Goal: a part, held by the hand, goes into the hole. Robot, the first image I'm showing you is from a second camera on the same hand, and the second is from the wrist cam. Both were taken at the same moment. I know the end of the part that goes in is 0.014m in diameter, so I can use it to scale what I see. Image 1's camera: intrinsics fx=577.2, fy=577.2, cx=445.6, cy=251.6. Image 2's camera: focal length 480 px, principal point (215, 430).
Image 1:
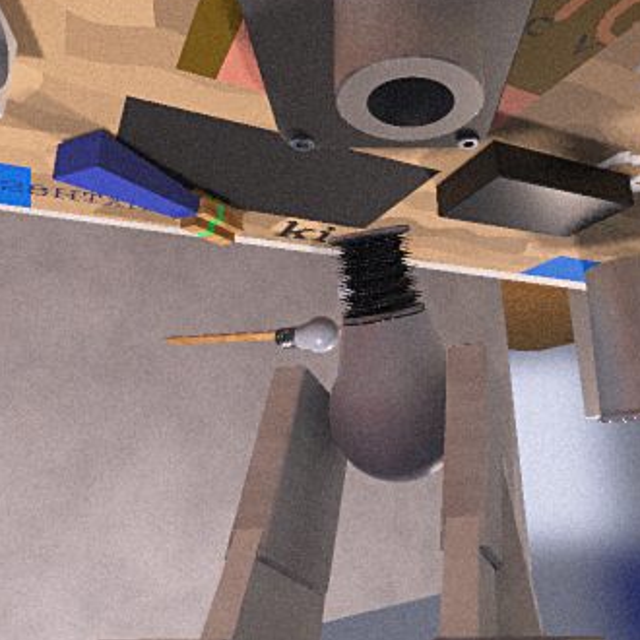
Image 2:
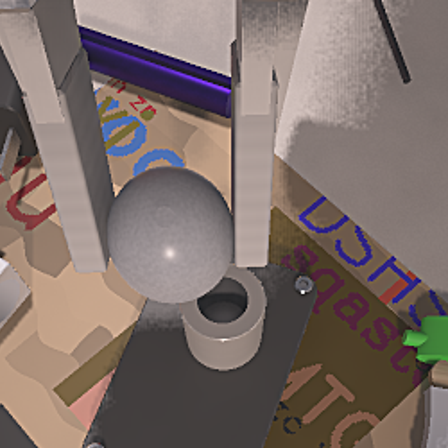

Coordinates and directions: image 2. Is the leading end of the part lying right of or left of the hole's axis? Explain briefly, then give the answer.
Leading end at (182, 272), hole at (222, 300)
Gap along the axis ≈ 19.9 mm
Pushed straight in, it lands at (189, 311)
Its miss has a component of 33.8 px left
Scale that way ≈ 3.55 px/mm
Offset = 33.8 / 3.55 = 9.5 mm
Answer: Left
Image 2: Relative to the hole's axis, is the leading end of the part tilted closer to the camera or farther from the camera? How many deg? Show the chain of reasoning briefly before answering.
Leading end at (182, 272)
30 mm back along its center line: (170, 236)
If it were straight, that would be at (166, 179)
The difference has a component of 49.3 px closer to the camera
At about 4.78 px/mm, that's 49.3 / 4.78 = 10.3 mm
Its rear end leans asin(10.3 / 30) = 20° that way, so its leading end points farther from the camera
Answer: 20° farther
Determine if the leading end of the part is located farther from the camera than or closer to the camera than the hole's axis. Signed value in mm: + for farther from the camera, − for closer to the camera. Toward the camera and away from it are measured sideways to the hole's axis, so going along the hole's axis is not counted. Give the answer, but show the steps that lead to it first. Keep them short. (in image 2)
Image 2: leading end at (182, 272), hole at (222, 300)
Image 1: leading end at (369, 231), hole at (410, 103)
Let g be the gap along the axis, d the offset away from image 2's camera, and s the offset to the right in image 2
s ≈ -9.5 mm
In image 2 it looks 6.9 mm out along the axis: 0.48 g + 0.87 d + 0.06 s = 6.9
In image 1 it looks 19.7 mm out along the axis: 0.84 g - 0.51 d - 0.2 s = 19.7
Solving: g = 19.8 mm, d = -2.3 mm
Answer: -2.3
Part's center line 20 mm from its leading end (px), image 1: (391, 353)
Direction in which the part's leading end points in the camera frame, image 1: [-0.18, -0.98, -0.01]
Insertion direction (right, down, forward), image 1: [-0.07, -0.94, 0.32]
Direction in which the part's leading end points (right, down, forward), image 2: [0.00, -0.11, 0.99]
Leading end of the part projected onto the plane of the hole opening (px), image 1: (365, 124)
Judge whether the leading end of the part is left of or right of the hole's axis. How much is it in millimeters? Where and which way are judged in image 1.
7.7 mm left
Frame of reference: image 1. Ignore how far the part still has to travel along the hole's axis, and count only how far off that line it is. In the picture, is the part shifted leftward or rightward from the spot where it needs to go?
It's shifted leftward.
